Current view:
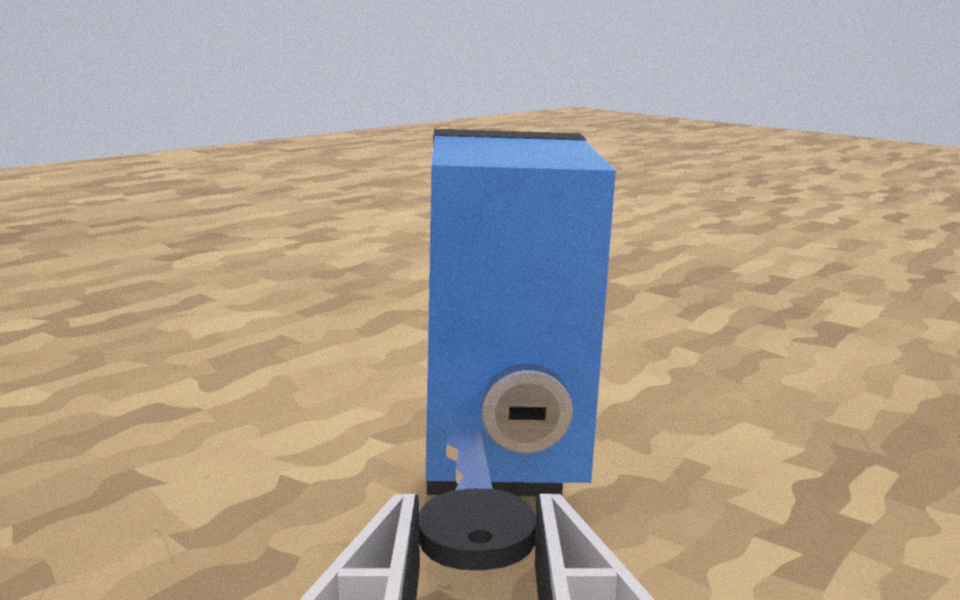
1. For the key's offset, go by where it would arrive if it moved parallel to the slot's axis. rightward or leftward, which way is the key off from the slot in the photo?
leftward
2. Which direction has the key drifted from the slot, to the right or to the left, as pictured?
It has drifted to the left.
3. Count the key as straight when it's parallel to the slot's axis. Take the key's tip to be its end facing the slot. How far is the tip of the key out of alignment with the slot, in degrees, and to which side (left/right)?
3 degrees, left
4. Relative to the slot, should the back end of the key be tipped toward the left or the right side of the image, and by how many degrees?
Toward the left side, 3 degrees
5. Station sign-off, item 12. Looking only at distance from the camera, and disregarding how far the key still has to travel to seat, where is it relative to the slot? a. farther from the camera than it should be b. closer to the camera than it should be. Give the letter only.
a
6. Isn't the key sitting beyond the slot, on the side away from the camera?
Yes
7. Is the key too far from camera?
Yes
